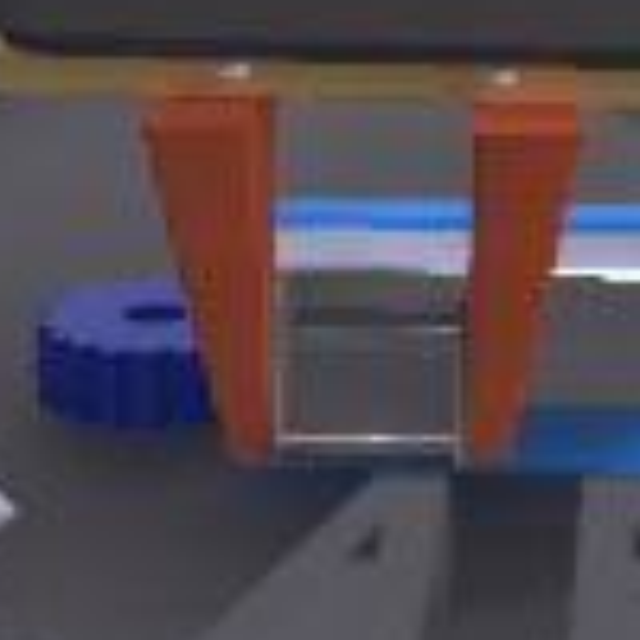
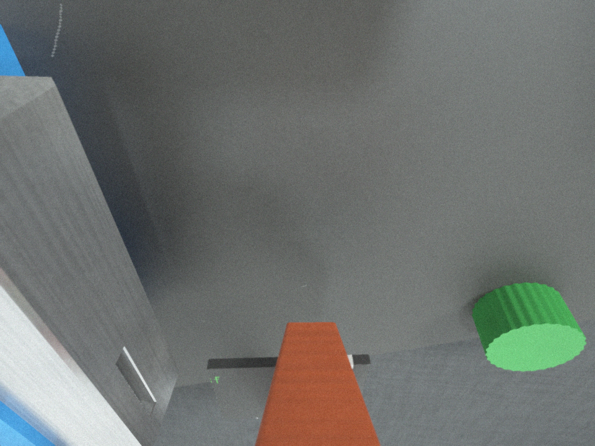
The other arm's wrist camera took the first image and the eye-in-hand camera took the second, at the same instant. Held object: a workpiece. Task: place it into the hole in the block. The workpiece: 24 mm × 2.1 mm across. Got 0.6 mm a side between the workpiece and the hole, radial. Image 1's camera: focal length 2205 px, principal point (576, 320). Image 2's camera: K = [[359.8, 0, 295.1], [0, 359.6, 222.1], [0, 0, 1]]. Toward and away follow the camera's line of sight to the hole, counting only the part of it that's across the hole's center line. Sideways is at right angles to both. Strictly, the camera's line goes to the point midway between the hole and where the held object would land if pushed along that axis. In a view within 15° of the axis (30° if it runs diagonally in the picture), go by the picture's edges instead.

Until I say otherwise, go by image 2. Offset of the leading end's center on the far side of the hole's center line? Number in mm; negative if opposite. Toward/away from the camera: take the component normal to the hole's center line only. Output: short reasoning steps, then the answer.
Image 2: leading end at (216, 391), hole at (138, 385)
Image 1: leading end at (375, 355), hole at (378, 319)
Let g be the gap along the axis, d the offset away from image 2's camera, and s the offset downward in image 2
s ≈ 0.0 mm
In image 2 it looks 15.9 mm out along the axis: 0.92 g + 0.4 d = 15.9
In image 1 it looks 0.3 mm across the axis (right is positive): -0.87 d - 0.5 s = 0.3
Solving: g = 17.4 mm, d = -0.3 mm
Answer: -0.3
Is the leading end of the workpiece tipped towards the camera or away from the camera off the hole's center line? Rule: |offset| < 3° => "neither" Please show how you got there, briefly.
Leading end at (216, 391)
30 mm back along its center line: (353, 387)
If it were straight, that would be at (355, 403)
The difference has a component of 0.7 px away from the camera
At about 0.54 px/mm, that's 0.7 / 0.54 = 1.3 mm
Its back end leans asin(1.3 / 30) = 2° that way, so its leading end points towards the camera
Answer: neither
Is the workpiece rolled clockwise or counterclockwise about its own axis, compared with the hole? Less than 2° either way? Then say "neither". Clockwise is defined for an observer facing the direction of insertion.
neither
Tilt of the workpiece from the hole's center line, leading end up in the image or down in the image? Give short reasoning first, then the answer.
Leading end at (216, 391)
30 mm back along its center line: (353, 387)
If it were straight, that would be at (355, 403)
The difference has a component of 16.0 px up in the image
At about 5.13 px/mm, that's 16.0 / 5.13 = 3.1 mm
Its back end leans asin(3.1 / 30) = 6° that way, so its leading end points down in the image
Answer: Down
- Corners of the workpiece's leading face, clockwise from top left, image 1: (294, 348), (456, 350), (455, 363), (295, 361)
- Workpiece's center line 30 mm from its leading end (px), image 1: (366, 451)
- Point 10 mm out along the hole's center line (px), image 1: (375, 340)
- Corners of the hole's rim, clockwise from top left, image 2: (124, 348), (155, 402), (150, 416), (116, 363)
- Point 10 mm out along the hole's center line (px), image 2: (182, 389)
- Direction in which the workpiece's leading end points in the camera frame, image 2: [-1.00, 0.02, -0.02]
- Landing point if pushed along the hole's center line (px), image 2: (137, 385)
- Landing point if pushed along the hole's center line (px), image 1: (380, 318)
